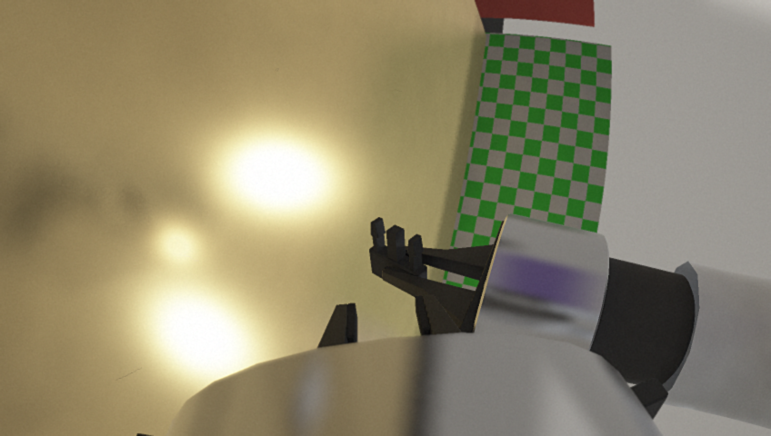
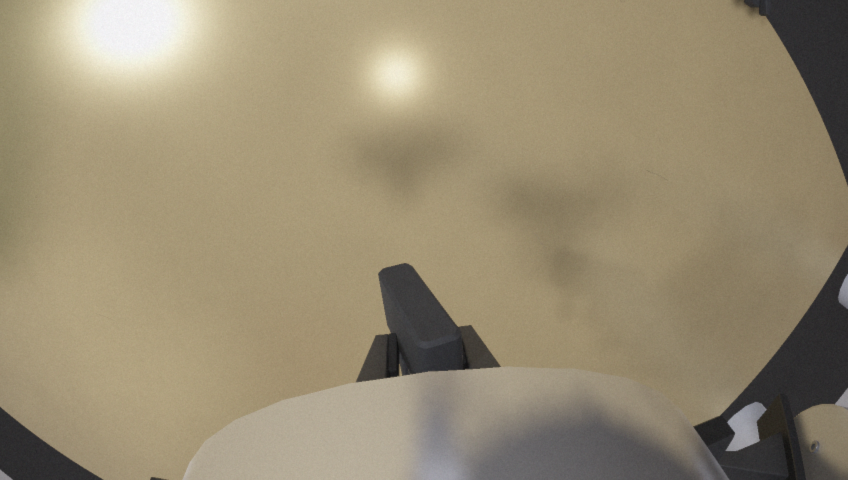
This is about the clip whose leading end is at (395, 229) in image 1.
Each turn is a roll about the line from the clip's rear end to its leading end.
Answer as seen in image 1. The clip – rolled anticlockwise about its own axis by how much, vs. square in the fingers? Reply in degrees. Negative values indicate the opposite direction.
-16
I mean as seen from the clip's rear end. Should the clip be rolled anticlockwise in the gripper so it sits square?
No
